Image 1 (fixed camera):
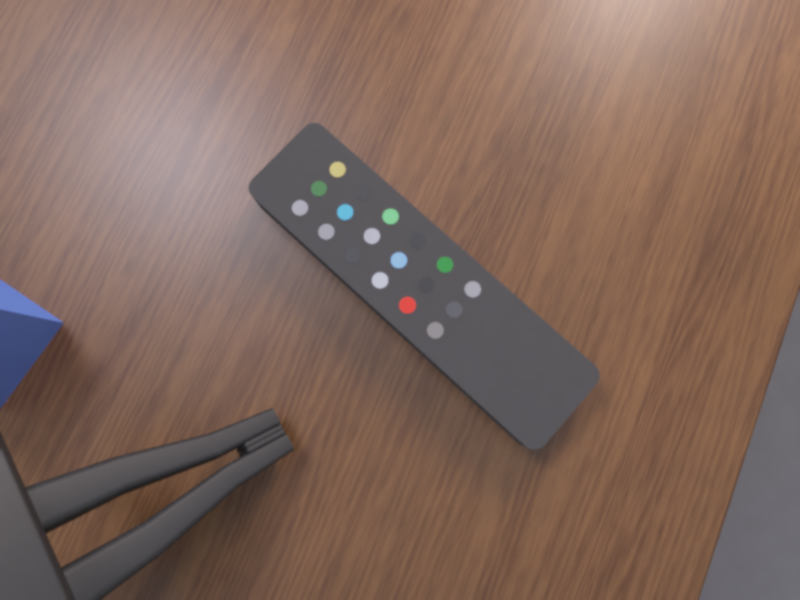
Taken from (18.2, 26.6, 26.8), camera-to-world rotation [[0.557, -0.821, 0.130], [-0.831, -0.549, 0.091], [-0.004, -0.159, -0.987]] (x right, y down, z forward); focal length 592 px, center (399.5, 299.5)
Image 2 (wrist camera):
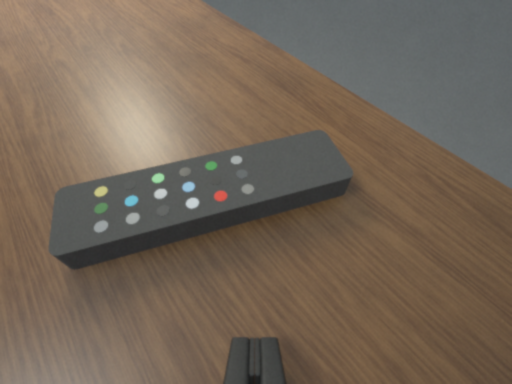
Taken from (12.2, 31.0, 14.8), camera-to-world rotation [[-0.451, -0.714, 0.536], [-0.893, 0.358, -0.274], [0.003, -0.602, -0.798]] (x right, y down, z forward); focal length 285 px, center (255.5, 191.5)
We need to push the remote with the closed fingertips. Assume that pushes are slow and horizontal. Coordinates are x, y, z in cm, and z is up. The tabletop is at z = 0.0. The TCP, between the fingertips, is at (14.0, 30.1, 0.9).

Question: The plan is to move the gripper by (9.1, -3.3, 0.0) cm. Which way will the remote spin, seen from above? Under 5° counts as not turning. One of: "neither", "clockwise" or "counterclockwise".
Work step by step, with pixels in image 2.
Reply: The push goes from (254, 347) to (236, 177).
In image 2, it goes mostly up.
The center of mass is at (211, 191).
The push's line passes right of the center of mass.
Pushing up, right of the center of mass, turns it counterclockwise.
Answer: counterclockwise

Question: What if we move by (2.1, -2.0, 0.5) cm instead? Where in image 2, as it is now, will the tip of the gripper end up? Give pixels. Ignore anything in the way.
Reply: (271, 279)
